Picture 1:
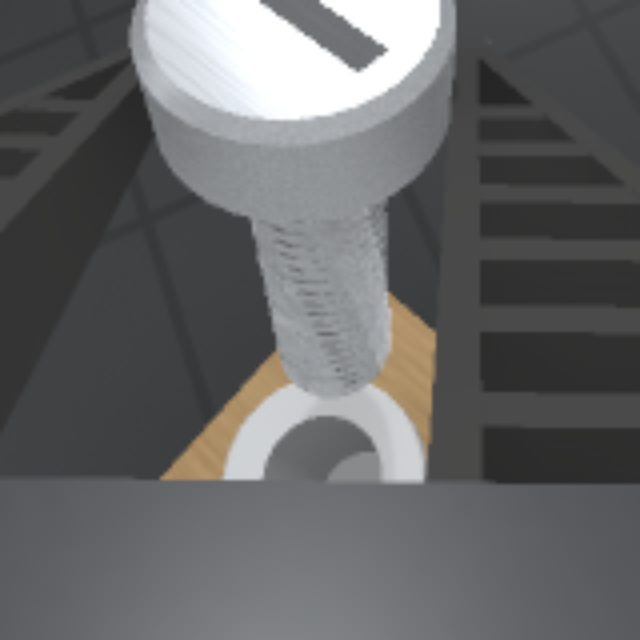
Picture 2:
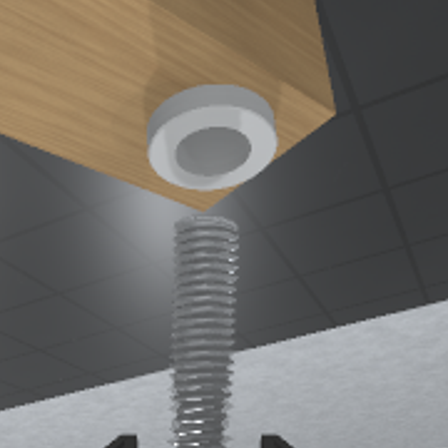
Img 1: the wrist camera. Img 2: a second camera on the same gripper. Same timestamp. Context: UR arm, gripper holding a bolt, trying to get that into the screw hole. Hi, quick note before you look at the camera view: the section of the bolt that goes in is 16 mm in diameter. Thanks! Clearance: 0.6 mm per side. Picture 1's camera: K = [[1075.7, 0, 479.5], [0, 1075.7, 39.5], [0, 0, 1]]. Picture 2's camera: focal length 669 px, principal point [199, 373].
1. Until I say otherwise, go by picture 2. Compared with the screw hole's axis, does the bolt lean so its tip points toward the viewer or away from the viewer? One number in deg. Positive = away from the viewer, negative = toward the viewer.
-13.6
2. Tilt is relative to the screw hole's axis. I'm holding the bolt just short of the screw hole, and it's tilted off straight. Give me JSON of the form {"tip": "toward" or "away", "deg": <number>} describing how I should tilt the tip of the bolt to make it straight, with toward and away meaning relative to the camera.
{"tip": "away", "deg": 13.6}
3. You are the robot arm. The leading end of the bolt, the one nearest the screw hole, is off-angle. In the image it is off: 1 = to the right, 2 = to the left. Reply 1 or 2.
1
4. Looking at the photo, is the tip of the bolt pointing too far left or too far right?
It's pointing too far right.
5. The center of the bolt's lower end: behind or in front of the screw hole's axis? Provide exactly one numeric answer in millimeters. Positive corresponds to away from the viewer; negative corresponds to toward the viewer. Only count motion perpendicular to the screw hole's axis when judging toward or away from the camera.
16.5
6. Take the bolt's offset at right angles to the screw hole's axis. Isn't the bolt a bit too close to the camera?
No
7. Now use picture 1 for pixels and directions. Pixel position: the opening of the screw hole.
[322, 479]
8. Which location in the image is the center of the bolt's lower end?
[334, 346]
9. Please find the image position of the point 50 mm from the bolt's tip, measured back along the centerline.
[309, 133]
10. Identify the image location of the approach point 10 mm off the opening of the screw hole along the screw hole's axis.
[306, 471]
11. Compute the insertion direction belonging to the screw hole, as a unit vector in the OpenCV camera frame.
[0.07, 0.47, 0.88]
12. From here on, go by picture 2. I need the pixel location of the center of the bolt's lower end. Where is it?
[206, 224]
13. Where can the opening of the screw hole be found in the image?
[213, 152]
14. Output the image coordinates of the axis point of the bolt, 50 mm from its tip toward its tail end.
[200, 431]
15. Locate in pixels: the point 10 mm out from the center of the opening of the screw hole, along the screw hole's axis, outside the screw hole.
[217, 190]
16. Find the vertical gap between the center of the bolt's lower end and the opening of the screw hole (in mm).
7.9 mm
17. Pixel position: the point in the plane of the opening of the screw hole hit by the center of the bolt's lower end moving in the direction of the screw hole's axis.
[203, 196]
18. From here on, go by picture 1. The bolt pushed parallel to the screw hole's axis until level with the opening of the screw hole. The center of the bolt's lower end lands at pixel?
[345, 358]
